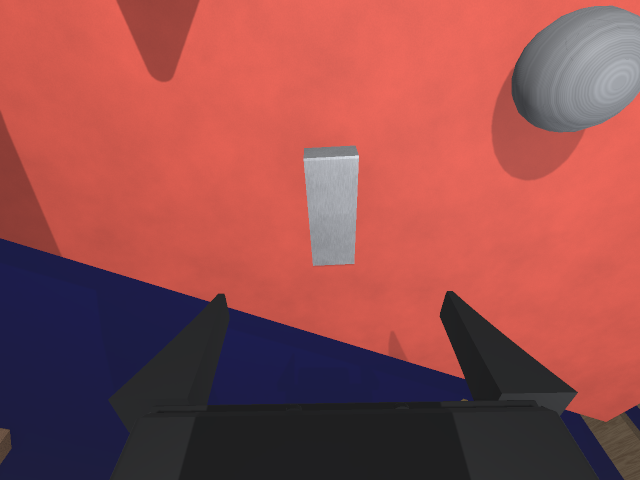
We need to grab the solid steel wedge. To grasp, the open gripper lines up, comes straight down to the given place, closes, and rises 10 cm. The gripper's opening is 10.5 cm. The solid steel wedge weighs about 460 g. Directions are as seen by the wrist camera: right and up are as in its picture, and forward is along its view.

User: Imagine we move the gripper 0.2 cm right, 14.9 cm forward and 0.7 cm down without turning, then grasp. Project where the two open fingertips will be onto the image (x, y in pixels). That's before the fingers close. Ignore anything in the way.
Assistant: [273, 281] and [385, 280]

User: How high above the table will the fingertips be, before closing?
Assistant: 1.7 cm

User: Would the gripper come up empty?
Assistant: Yes.

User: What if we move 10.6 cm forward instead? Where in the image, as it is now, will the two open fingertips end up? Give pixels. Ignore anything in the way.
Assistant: [264, 279] and [393, 278]

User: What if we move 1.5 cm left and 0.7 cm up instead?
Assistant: [195, 291] and [411, 289]

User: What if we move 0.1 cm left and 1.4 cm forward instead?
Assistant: [232, 300] and [431, 298]

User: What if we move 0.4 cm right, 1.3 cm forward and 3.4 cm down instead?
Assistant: [242, 365] and [441, 362]

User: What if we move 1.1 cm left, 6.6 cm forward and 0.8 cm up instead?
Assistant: [238, 274] and [391, 273]

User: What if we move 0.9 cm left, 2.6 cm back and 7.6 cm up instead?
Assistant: [185, 129] and [444, 128]

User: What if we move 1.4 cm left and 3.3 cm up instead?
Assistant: [199, 236] and [415, 235]

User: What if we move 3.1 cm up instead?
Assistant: [227, 240] and [442, 239]
